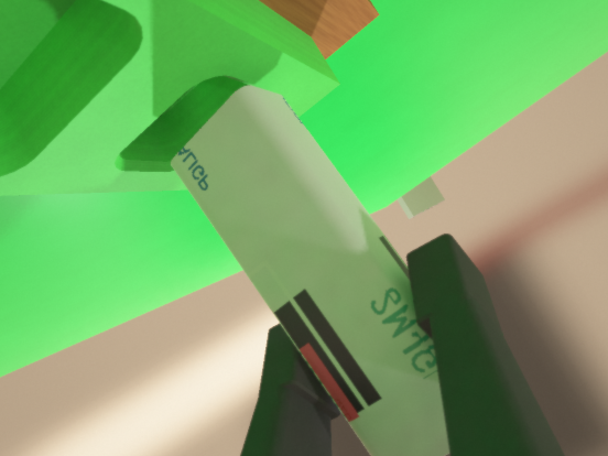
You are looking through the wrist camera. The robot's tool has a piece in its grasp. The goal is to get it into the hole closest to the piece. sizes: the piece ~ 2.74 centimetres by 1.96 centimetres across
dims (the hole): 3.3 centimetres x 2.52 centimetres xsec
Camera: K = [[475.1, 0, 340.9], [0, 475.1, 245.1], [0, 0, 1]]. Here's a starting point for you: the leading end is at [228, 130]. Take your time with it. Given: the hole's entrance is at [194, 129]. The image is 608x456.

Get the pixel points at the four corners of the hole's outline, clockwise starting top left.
[112, 166], [209, 76], [268, 96], [182, 168]

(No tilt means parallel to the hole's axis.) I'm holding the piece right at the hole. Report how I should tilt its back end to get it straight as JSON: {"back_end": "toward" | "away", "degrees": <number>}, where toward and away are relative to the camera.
{"back_end": "away", "degrees": 2}

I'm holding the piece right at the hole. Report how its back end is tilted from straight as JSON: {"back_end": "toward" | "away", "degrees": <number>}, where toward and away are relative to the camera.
{"back_end": "toward", "degrees": 2}

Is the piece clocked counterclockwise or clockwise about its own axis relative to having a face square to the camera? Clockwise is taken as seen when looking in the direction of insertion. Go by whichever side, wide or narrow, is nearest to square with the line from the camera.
Counterclockwise

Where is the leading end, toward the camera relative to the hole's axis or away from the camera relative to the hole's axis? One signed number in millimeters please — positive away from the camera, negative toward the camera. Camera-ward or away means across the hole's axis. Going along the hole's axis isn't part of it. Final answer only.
-4.8

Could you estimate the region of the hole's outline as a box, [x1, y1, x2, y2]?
[112, 76, 268, 168]

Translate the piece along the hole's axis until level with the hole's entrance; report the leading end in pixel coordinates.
[215, 108]

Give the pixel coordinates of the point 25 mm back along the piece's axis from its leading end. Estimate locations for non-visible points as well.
[288, 214]

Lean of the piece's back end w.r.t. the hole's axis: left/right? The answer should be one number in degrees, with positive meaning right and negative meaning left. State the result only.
4

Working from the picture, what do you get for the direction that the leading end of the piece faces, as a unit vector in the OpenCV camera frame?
[-0.58, -0.81, 0.10]

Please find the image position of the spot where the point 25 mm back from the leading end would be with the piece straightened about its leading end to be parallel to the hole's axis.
[281, 219]
